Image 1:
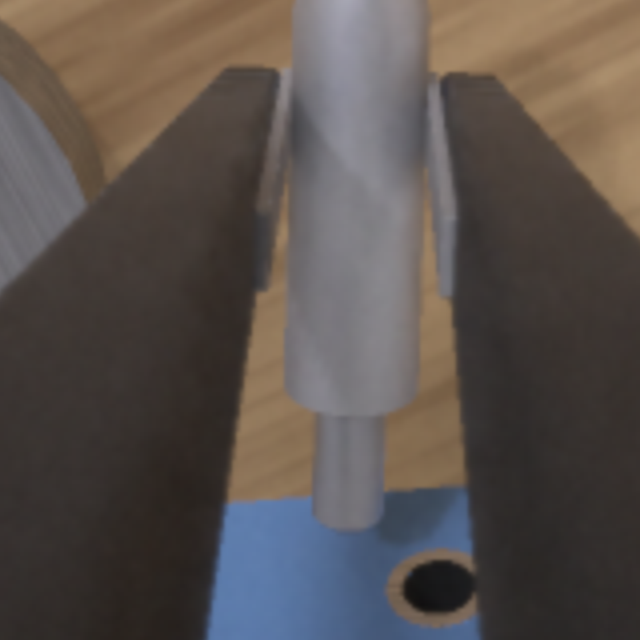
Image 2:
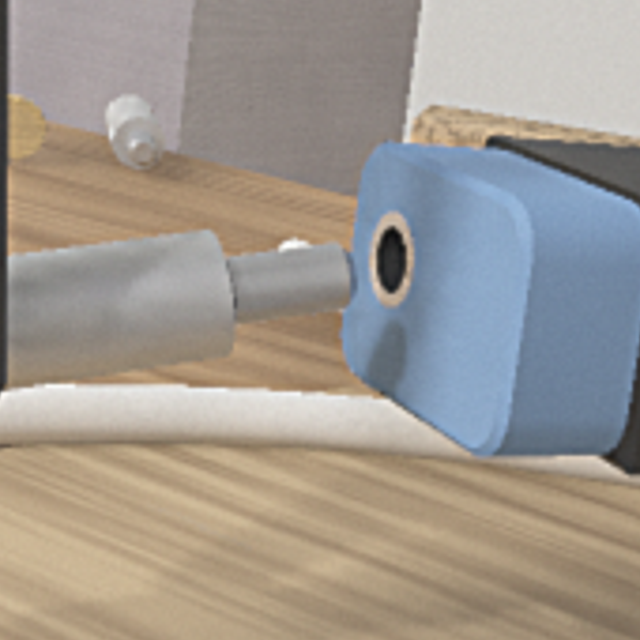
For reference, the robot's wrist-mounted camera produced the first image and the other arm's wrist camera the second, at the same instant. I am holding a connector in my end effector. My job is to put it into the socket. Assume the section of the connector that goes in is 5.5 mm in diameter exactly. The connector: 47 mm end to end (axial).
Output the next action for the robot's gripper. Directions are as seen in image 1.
Swing the connector's tail end 8° left and 11° closer to the camera, pivoting on its tip. Move the connector 6.5 mm right. Then guide it straight in.
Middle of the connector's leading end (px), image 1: (347, 521)
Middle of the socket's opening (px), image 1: (438, 587)
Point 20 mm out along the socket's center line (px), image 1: (417, 372)
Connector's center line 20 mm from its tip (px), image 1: (354, 271)
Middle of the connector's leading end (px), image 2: (349, 274)
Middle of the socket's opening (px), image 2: (391, 259)
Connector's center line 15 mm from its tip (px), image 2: (167, 300)
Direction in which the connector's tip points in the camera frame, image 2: [0.90, -0.16, 0.41]
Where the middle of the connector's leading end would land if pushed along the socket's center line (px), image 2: (426, 276)
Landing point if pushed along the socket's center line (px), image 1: (355, 594)
